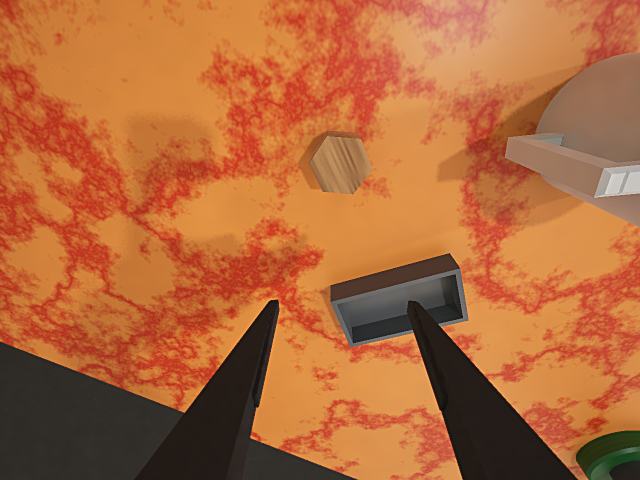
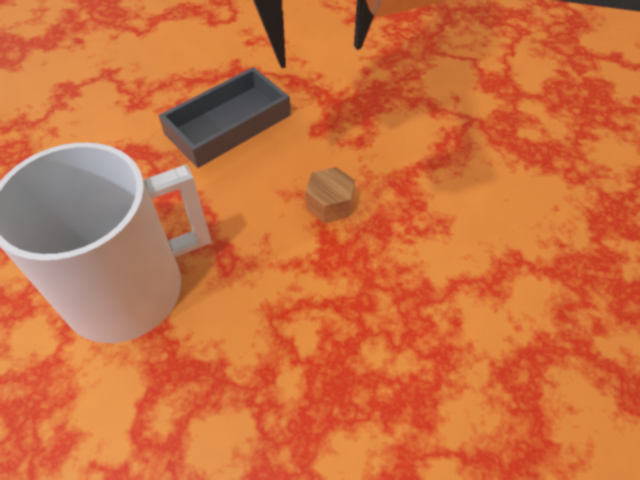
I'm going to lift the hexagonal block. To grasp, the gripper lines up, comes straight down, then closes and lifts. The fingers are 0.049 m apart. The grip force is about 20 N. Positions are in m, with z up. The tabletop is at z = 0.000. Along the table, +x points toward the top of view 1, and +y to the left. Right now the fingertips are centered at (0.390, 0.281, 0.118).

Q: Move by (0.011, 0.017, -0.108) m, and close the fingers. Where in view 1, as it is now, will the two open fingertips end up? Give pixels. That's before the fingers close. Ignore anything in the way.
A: (276, 187) and (347, 187)

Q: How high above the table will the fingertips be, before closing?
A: 0.011 m

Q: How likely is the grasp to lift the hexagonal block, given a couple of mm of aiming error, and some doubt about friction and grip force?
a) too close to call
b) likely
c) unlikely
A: c

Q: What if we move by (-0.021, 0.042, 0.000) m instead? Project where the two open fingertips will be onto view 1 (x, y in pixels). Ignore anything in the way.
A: (182, 341) and (298, 342)

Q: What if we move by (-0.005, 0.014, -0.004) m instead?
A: (246, 307) and (367, 308)

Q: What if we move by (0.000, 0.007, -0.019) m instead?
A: (270, 276) and (382, 277)

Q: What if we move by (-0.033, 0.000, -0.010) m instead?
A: (286, 345) and (392, 346)
